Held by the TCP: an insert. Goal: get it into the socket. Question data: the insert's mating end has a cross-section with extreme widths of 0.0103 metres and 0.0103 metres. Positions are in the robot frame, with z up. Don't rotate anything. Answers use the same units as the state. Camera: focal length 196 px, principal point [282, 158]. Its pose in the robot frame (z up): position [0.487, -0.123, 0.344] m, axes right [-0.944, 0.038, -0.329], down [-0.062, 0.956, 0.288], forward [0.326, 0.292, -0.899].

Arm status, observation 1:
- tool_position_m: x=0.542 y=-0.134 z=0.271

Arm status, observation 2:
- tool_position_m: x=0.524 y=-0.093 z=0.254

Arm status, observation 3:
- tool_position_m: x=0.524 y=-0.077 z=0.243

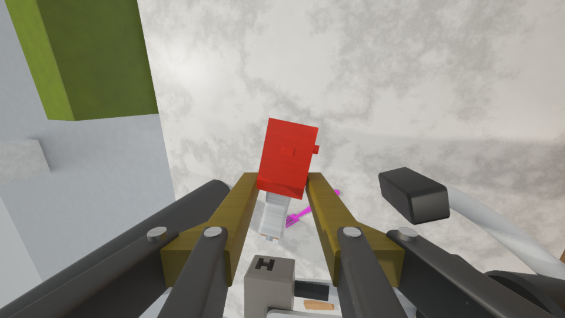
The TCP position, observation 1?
x=0.542 y=-0.134 z=0.271
